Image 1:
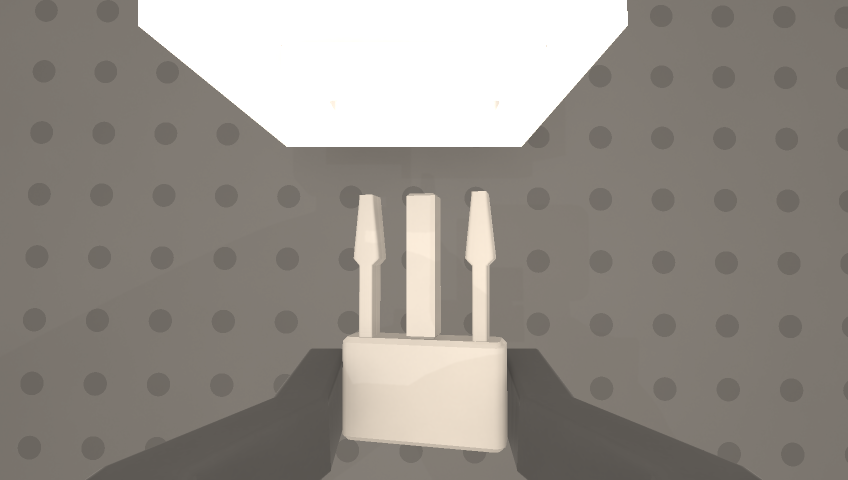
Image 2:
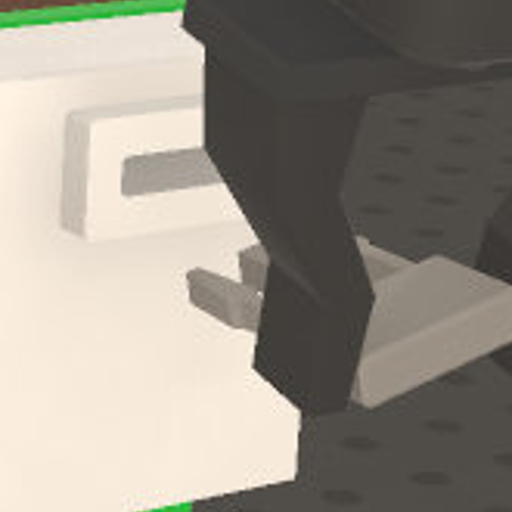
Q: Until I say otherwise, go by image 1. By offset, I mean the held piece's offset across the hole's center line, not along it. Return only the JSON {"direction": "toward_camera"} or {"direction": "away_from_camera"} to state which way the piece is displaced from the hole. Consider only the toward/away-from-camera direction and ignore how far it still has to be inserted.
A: {"direction": "away_from_camera"}
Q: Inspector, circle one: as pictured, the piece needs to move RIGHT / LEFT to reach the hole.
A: Left
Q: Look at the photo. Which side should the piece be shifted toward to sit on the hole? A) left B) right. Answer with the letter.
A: A
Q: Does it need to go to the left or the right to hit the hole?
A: left
